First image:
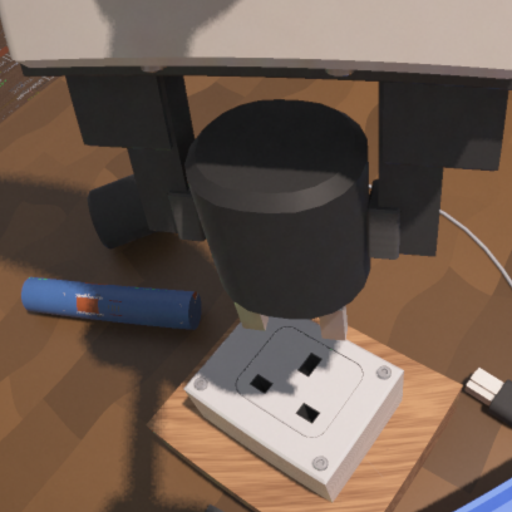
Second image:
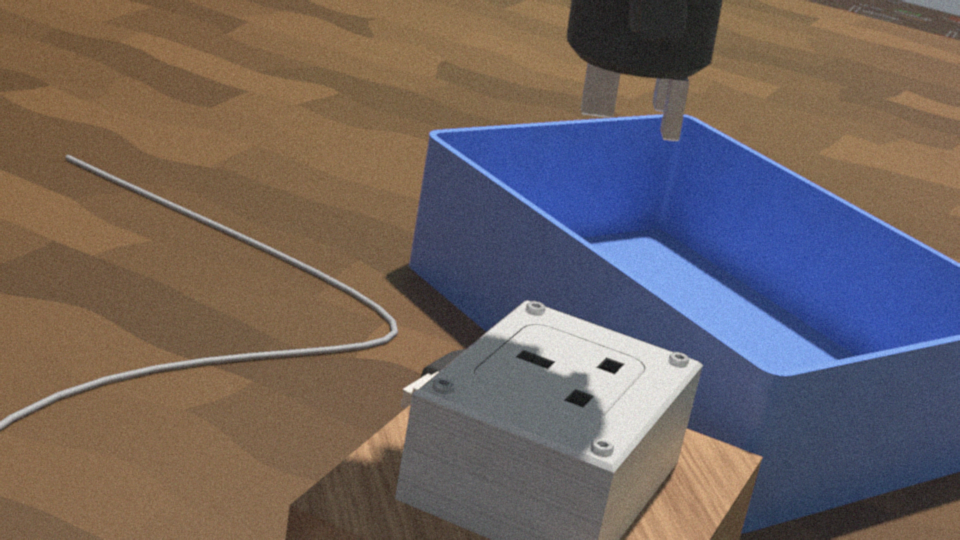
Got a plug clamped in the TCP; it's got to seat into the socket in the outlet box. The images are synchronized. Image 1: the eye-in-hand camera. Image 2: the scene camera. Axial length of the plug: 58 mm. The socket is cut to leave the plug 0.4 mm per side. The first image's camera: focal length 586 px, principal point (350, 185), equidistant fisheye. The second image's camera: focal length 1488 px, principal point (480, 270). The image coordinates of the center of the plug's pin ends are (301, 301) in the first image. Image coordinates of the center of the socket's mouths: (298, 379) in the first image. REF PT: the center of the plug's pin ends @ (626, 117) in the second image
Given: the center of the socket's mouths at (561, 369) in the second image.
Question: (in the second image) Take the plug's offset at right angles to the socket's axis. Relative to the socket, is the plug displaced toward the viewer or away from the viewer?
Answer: Away from the viewer
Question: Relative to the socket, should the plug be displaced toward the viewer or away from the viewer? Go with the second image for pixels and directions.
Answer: Toward the viewer
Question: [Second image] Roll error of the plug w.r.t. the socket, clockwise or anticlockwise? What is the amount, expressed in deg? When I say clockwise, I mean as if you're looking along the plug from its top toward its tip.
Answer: 25° anticlockwise
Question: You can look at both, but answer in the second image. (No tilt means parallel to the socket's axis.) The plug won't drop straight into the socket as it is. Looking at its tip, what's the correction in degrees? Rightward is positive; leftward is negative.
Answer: -3°
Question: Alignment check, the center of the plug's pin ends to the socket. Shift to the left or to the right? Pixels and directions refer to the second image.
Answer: left
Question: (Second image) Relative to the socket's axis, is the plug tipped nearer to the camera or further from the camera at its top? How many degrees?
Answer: 0°
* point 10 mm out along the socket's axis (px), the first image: (295, 368)
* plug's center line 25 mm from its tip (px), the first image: (291, 243)
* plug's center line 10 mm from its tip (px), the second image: (633, 79)
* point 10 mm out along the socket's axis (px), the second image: (568, 335)
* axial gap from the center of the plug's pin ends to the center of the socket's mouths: 0.0665 m
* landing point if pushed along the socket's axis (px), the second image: (576, 352)
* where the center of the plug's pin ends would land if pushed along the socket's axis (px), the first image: (323, 393)
